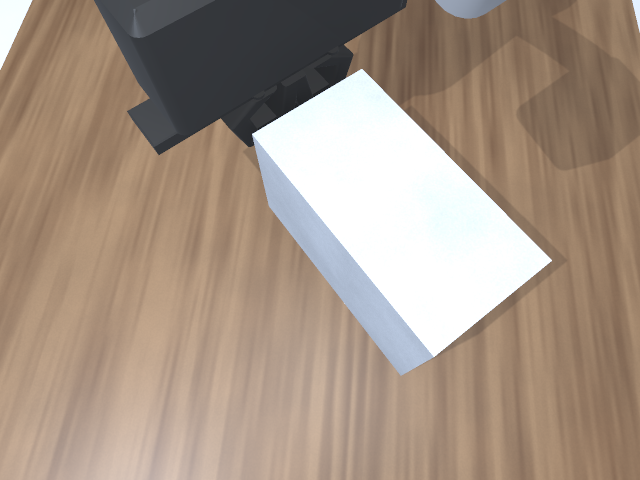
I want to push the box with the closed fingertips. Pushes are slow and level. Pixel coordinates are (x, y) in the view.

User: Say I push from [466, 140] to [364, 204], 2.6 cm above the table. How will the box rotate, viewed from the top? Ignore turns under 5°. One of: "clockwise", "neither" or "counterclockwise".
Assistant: counterclockwise
